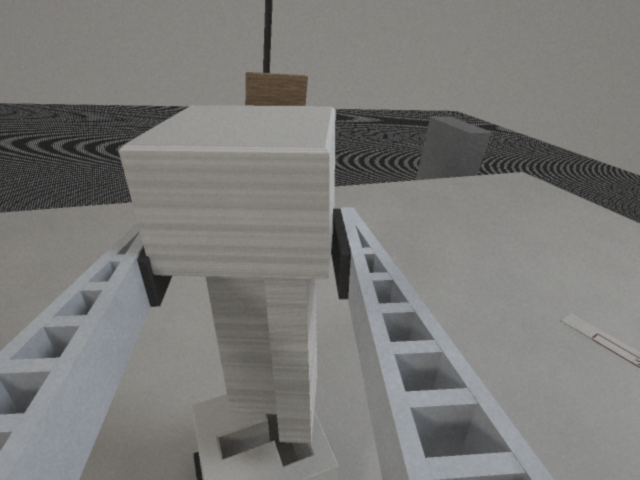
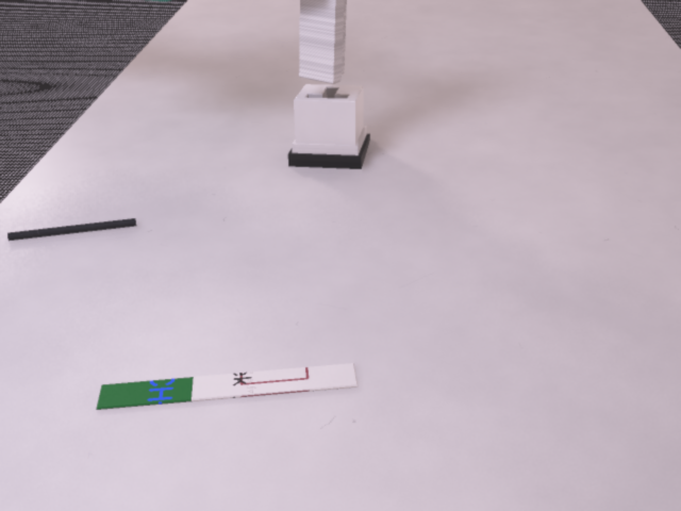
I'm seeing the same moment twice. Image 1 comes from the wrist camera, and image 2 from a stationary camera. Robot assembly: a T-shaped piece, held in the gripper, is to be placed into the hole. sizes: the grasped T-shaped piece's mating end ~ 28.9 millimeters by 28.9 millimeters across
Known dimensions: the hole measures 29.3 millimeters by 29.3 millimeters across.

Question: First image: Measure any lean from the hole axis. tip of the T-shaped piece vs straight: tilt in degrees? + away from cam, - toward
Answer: -3°
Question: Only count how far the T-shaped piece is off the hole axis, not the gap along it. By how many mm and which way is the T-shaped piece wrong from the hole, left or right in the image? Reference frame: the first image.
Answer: 5.7 mm right
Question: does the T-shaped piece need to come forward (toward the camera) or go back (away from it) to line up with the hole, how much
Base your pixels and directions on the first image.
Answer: forward, 1.2 mm
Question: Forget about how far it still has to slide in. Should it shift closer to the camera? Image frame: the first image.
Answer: Yes
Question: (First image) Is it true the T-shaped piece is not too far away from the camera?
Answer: No
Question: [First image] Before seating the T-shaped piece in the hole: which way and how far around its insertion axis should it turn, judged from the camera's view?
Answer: counterclockwise 25°
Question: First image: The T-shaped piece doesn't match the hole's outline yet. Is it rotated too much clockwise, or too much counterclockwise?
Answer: It's rotated too much clockwise.
